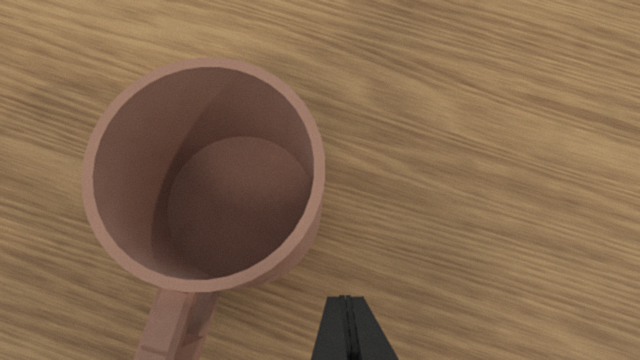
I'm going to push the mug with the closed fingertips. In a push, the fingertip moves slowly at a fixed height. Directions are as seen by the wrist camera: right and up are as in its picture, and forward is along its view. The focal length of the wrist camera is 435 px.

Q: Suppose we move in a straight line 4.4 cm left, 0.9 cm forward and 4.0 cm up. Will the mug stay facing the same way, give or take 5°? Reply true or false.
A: false

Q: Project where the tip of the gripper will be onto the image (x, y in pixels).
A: [216, 185]

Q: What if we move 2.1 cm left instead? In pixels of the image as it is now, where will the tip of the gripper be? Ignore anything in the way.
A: [280, 308]

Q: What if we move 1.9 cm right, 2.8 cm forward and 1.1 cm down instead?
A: [389, 314]

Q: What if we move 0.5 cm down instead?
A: [344, 323]

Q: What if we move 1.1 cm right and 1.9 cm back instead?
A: [386, 327]

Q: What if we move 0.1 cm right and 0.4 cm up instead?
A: [348, 295]
